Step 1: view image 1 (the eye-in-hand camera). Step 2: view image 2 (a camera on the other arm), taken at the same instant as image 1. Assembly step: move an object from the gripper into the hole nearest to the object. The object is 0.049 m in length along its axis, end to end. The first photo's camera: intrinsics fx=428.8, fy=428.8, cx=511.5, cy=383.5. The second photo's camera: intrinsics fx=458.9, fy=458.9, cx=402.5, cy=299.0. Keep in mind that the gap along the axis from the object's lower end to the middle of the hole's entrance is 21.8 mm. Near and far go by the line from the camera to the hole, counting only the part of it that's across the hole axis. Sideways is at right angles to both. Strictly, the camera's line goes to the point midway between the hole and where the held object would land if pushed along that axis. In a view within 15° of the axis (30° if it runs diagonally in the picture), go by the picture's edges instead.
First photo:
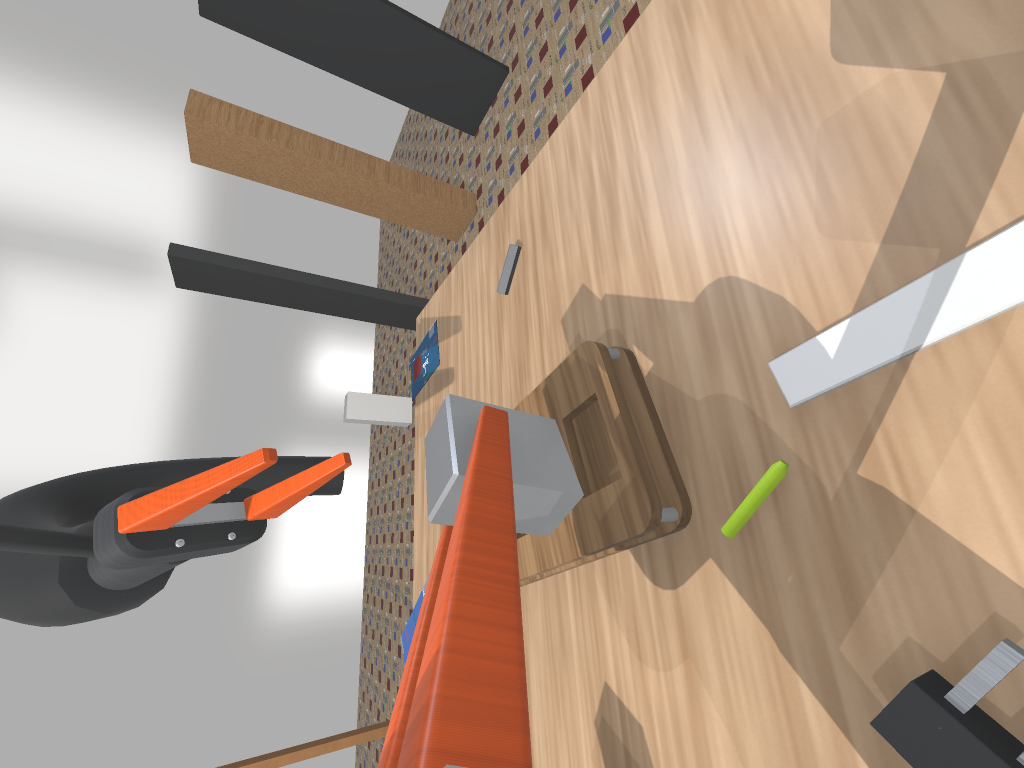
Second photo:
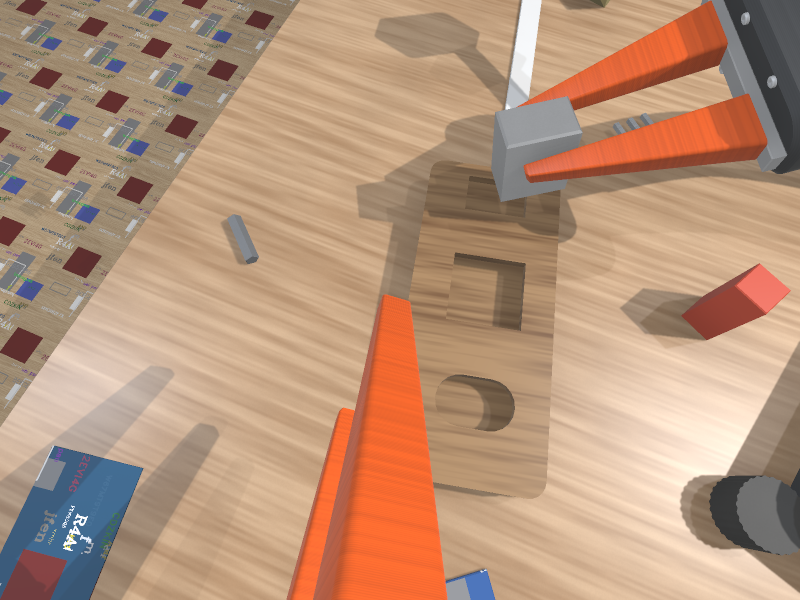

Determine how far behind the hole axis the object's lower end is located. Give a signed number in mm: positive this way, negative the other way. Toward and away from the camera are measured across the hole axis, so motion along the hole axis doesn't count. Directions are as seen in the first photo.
-5.1
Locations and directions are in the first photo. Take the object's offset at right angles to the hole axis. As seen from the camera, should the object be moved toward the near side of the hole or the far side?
far
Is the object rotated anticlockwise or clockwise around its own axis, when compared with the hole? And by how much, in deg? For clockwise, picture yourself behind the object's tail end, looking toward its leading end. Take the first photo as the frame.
Anticlockwise, 18°
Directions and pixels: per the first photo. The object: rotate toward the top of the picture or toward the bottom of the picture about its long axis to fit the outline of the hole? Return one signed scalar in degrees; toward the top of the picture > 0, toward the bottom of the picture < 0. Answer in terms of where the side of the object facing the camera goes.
-18
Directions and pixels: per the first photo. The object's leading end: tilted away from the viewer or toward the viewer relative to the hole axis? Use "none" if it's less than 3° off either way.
Toward
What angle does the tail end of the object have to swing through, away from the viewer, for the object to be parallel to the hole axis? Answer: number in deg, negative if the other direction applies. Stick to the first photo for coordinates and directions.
-4
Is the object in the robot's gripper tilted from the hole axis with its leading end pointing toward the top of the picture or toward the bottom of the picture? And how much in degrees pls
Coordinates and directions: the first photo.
Down, 8°
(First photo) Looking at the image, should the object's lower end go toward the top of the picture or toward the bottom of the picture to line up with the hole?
Up
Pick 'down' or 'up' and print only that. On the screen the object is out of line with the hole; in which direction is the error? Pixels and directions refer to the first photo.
down
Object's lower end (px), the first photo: (554,475)
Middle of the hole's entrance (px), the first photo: (589,445)
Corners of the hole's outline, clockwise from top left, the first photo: (562,419), (595,392), (621,477), (582,498)
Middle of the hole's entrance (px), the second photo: (496,196)
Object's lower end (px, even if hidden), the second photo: (526,179)
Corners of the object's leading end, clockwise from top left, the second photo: (493,171), (551,158), (561,188), (502,201)
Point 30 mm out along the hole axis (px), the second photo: (507,167)
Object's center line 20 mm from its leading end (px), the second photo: (531,157)
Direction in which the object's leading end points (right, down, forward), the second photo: [0.13, 0.38, 0.92]
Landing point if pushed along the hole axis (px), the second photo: (517,200)
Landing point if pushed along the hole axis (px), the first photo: (597,476)
